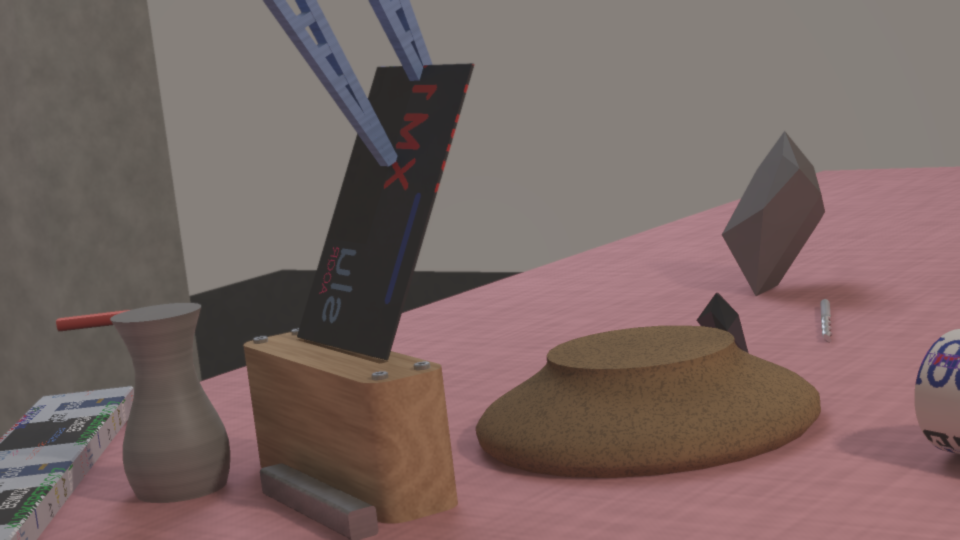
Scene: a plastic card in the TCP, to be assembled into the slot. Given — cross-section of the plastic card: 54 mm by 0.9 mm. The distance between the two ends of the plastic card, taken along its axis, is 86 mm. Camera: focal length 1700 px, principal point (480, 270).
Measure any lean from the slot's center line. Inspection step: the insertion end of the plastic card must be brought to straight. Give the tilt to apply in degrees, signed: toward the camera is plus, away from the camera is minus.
-12.4°
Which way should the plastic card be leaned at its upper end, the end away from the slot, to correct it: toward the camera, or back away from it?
Toward the camera
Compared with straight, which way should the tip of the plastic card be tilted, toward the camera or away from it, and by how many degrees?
Away from the camera, 12.4°
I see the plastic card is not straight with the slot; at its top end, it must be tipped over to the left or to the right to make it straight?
It must be tipped to the left.
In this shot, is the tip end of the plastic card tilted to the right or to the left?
It's tilted to the left.
